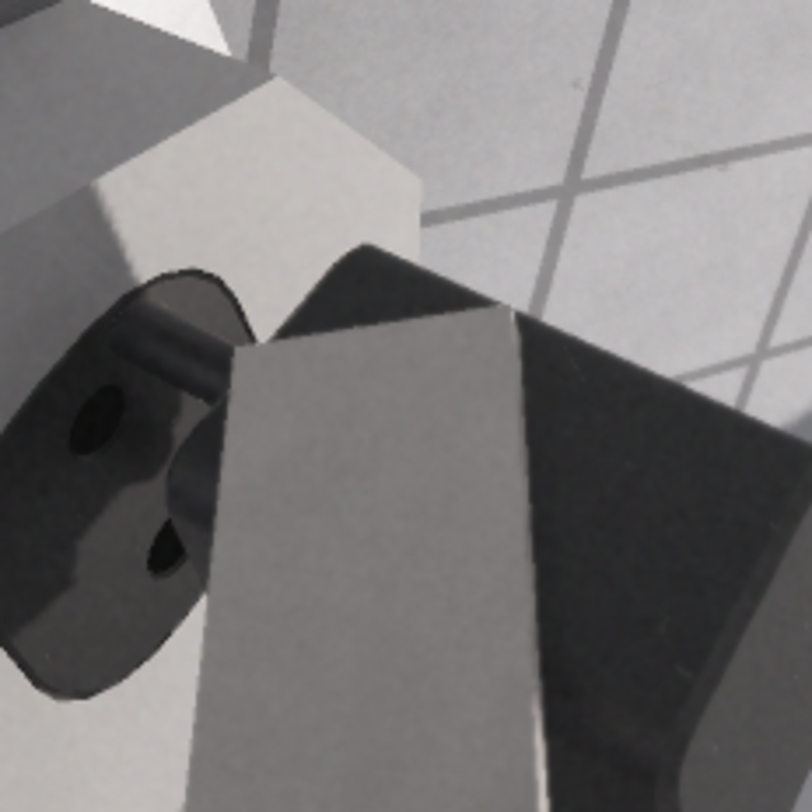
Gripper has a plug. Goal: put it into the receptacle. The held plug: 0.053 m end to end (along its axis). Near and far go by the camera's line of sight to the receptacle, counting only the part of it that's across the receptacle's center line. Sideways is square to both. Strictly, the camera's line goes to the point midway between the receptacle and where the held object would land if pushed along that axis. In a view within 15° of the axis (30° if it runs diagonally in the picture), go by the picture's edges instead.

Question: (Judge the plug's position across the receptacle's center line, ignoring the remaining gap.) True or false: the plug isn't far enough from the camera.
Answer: True

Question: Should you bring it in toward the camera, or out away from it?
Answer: Out away from it

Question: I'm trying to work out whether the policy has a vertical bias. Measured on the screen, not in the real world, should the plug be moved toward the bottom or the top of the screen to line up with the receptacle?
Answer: Bottom

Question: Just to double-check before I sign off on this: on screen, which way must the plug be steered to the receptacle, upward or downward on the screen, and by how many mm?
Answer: Downward, 6 mm

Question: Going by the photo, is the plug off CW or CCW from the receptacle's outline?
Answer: It's off 3° CW.

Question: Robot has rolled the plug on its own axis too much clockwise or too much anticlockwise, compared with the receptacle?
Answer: clockwise

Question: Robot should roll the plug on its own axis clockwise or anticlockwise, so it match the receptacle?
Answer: anticlockwise
